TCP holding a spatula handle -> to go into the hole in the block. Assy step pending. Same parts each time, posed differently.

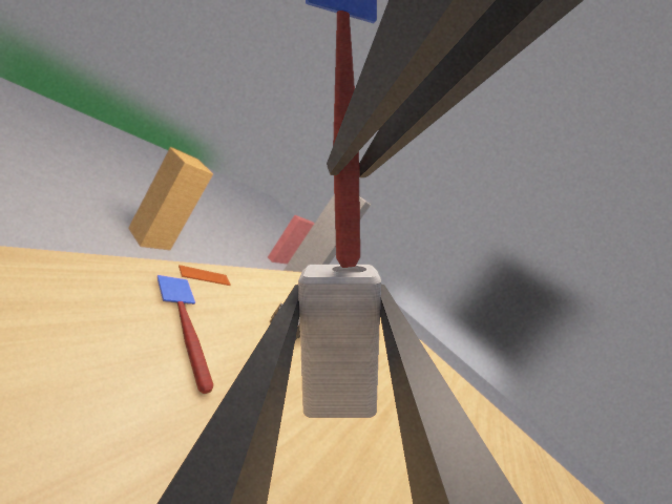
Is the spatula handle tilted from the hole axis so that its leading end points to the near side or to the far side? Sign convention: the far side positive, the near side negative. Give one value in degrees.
-3
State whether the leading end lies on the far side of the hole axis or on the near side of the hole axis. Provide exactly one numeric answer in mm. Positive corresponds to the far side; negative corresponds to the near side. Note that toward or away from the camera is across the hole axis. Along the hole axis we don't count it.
-2
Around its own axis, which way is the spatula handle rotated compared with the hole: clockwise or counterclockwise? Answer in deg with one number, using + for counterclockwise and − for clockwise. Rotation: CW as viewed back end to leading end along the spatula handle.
25
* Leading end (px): (348, 266)
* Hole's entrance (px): (349, 269)
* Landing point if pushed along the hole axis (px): (348, 270)
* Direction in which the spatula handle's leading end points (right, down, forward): [0.03, 0.99, 0.17]

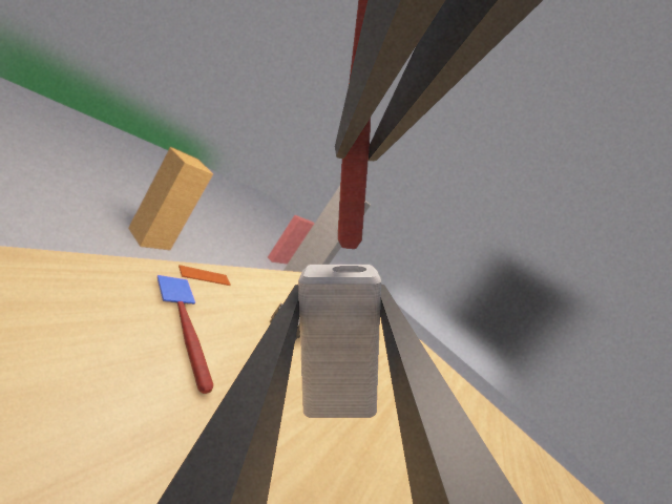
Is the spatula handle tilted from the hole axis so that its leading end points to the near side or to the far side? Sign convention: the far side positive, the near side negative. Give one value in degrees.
0
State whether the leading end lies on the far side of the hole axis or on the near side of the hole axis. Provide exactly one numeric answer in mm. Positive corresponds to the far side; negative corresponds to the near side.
4
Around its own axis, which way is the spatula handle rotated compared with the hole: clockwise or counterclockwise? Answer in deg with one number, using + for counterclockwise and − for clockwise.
-8
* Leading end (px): (349, 247)
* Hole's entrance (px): (349, 269)
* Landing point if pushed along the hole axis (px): (348, 266)
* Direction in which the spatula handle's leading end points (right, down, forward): [-0.06, 0.97, 0.23]
